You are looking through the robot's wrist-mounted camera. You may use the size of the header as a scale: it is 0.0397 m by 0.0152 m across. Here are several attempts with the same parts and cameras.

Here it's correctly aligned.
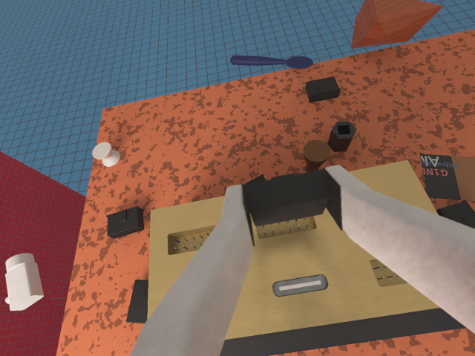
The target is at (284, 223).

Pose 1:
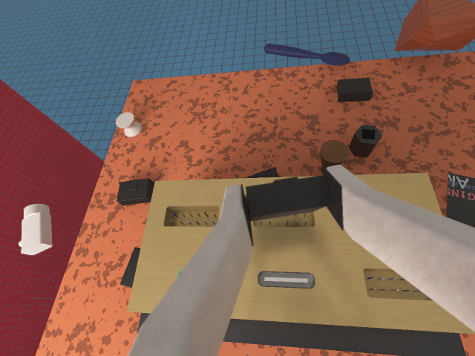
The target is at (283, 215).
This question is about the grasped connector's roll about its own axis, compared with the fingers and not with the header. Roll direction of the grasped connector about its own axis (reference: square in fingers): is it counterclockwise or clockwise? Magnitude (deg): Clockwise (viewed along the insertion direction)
0.9° clockwise
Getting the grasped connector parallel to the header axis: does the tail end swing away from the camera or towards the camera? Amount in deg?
10.4° away
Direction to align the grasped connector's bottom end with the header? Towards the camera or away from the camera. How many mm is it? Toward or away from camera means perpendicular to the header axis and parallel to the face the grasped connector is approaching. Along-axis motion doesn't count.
0.6 mm away
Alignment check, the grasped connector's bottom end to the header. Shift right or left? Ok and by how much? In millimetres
2.3 mm right
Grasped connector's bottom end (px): (279, 204)
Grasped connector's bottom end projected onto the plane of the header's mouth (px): (279, 216)

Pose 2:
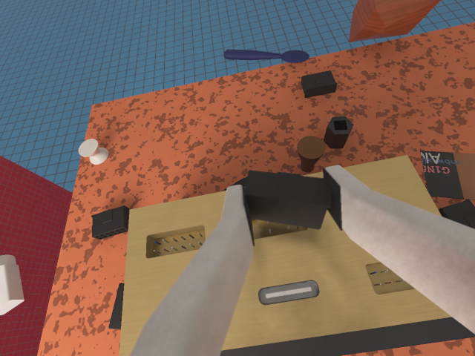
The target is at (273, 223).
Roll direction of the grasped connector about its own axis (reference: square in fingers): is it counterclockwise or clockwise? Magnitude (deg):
20.3° clockwise
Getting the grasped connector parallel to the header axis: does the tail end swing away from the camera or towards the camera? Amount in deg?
10.0° towards
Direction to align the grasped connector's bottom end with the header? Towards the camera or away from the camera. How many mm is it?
2.1 mm towards
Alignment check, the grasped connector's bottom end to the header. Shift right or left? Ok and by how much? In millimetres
7.2 mm left
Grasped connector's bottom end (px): (285, 212)
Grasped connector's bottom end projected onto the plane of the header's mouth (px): (285, 220)

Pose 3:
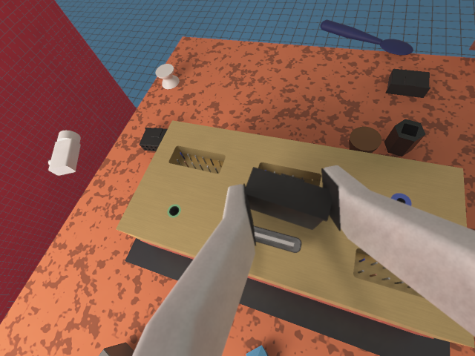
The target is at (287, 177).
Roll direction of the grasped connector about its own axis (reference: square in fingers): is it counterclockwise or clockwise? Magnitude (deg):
29.0° clockwise
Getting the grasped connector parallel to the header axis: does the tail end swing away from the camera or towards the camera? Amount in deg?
2.9° away
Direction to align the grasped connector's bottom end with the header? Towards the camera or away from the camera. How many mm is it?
21.4 mm away
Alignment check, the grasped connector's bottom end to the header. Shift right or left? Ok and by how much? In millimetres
1.8 mm right
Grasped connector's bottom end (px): (282, 207)
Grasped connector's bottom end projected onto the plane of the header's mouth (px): (282, 210)

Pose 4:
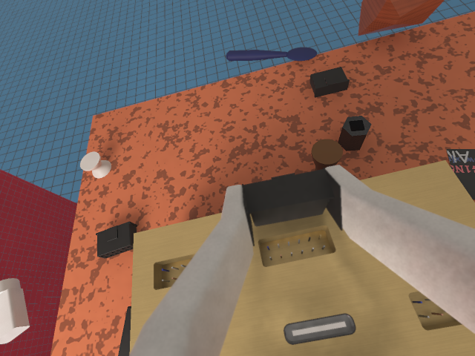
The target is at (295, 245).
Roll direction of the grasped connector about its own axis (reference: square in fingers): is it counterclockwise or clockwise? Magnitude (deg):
0.0°
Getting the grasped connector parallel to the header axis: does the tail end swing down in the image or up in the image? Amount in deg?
0.3° down
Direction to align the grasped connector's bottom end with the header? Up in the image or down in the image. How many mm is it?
20.3 mm down
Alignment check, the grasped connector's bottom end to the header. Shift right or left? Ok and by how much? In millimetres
3.3 mm right
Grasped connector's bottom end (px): (285, 208)
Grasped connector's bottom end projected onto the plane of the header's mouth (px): (285, 211)

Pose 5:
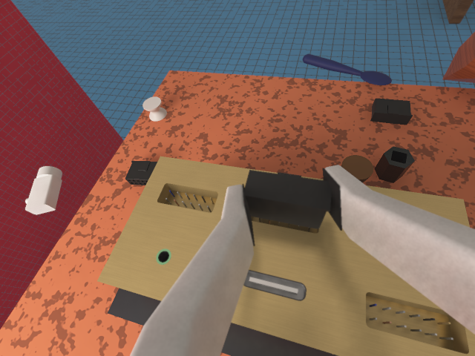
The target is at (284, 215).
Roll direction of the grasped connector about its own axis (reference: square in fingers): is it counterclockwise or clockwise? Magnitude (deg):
22.0° clockwise
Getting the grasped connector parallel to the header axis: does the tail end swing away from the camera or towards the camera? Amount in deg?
0.0°
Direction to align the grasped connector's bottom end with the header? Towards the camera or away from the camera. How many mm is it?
0.2 mm away
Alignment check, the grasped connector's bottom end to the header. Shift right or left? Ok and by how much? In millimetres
0.1 mm right
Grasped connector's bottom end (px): (285, 210)
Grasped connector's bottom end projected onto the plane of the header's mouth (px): (284, 215)

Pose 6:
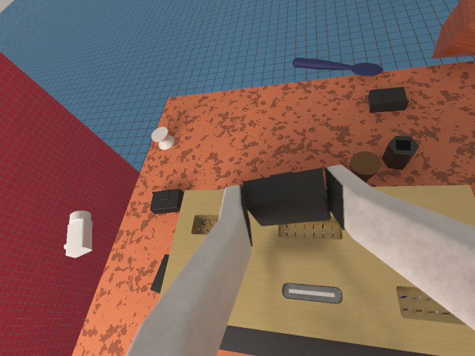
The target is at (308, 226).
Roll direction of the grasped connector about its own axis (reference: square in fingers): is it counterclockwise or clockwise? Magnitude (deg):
12.2° clockwise
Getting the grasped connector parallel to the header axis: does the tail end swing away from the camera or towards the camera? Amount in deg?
5.8° towards
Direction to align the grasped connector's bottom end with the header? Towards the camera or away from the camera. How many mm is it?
0.5 mm away
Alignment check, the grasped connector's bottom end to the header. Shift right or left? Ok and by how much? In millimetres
8.3 mm right
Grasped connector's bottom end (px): (293, 211)
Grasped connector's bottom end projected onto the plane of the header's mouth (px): (296, 228)
